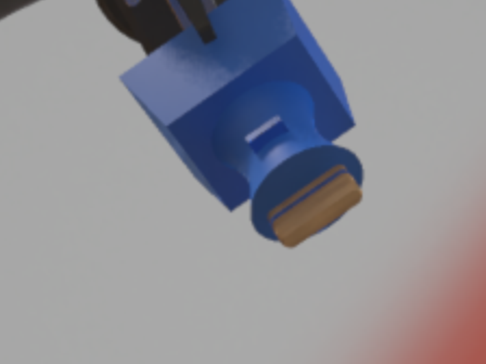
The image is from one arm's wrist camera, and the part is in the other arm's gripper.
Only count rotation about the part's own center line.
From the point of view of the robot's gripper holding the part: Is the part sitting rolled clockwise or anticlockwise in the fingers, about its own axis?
Clockwise

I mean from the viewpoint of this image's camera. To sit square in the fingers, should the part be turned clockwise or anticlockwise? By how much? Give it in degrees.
Clockwise, 6 deg

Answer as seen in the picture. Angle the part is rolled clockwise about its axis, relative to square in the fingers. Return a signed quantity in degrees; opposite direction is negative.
-6

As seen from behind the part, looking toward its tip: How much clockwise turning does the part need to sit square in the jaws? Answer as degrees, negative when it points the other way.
-6
